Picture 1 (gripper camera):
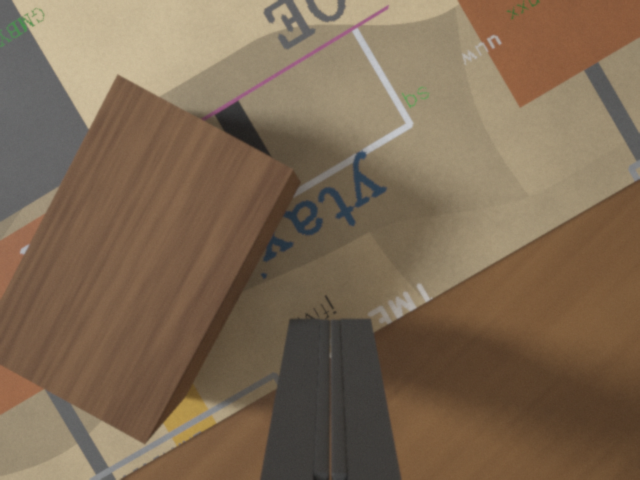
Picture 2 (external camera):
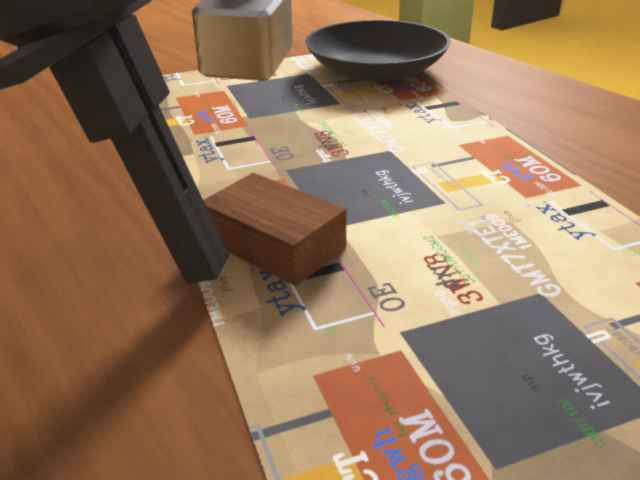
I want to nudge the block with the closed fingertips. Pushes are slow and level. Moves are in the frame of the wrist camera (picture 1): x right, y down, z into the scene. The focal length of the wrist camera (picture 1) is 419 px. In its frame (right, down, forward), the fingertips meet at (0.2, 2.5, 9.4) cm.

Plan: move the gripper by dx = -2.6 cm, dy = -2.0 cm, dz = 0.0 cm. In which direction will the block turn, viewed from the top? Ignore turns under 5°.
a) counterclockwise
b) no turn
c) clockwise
a

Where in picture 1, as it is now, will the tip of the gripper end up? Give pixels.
(213, 258)

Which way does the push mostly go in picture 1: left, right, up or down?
left

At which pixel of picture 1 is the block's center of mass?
(155, 257)

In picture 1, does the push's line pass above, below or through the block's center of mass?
Above it
